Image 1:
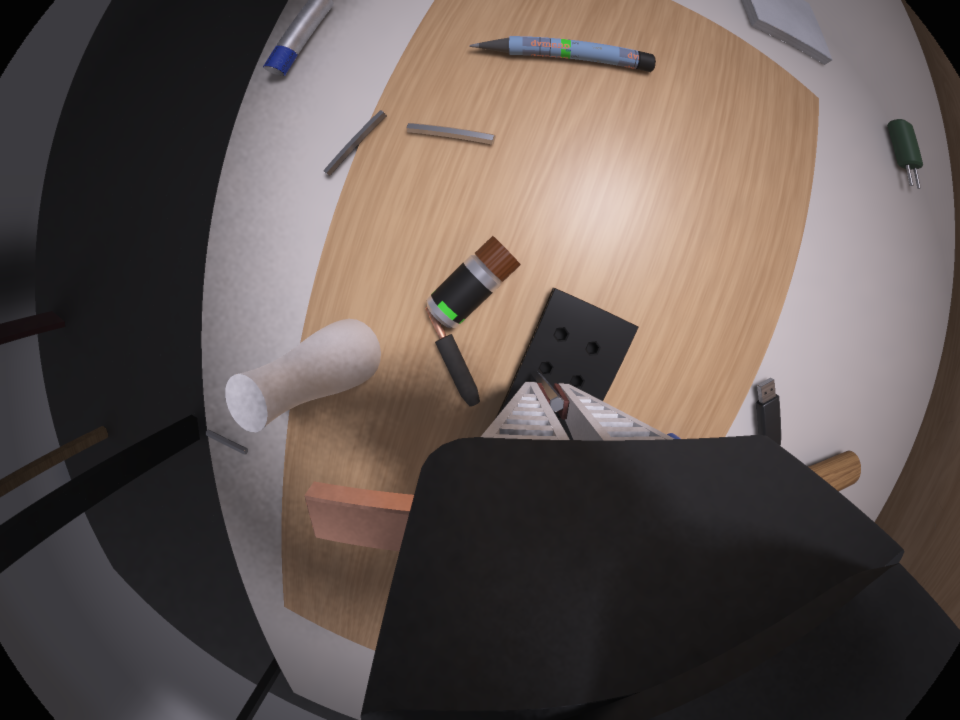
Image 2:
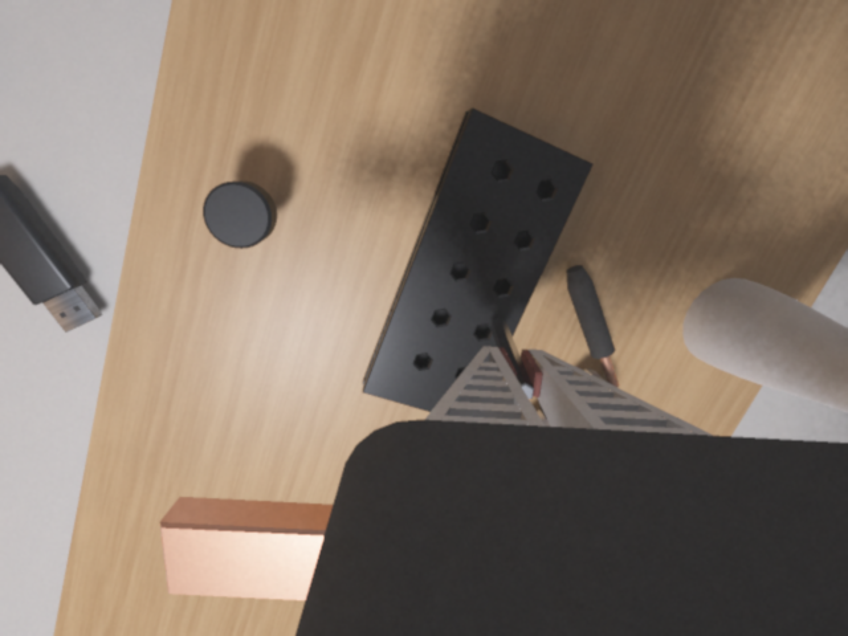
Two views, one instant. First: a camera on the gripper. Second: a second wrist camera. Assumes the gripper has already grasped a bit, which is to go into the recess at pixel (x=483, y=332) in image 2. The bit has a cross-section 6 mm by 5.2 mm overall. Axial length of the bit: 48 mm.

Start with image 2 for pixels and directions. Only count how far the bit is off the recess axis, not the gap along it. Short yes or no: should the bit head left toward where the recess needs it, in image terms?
Yes
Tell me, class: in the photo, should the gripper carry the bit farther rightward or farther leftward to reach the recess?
It should carry it farther leftward.
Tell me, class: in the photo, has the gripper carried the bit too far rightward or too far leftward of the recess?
It has carried it too far rightward.
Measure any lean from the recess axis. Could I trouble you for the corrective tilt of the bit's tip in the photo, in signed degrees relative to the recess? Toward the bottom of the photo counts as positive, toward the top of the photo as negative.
+4.4°
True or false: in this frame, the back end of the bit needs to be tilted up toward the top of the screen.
True
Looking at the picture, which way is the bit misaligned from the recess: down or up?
Up
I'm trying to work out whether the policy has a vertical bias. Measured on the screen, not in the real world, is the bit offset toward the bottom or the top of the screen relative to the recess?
Top
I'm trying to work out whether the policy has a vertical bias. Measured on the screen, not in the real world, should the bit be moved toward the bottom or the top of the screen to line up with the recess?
Bottom
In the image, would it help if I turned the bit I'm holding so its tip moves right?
No
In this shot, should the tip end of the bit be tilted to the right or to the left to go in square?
It should be tilted to the left.
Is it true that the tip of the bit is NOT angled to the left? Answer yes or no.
yes
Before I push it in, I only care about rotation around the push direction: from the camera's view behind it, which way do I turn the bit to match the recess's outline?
Clockwise
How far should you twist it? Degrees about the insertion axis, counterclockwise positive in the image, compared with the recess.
-17.9
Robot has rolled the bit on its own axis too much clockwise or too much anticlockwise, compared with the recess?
anticlockwise
